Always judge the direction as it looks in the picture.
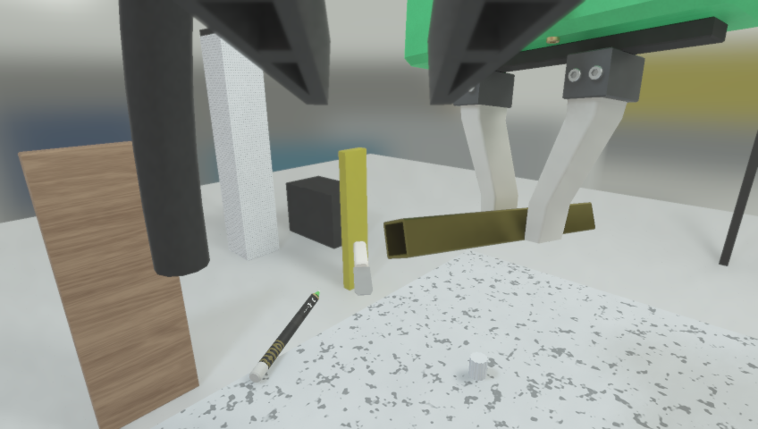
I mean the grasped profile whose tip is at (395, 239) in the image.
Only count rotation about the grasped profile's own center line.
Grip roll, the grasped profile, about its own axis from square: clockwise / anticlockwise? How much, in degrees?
17° anticlockwise
